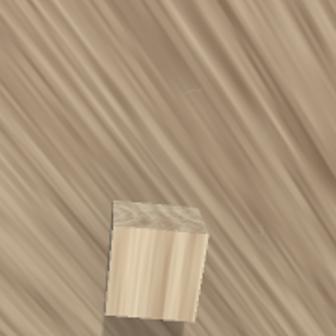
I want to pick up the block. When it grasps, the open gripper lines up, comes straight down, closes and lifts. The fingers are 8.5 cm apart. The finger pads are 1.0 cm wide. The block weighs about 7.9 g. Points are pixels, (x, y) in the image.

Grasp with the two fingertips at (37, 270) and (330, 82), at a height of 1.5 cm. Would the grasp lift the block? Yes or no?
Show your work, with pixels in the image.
Way in: clear.
The fingers overlap it by 0.8 cm from their tips.
They only catch its edge, so the first finger pushes it aside.
Answer: No
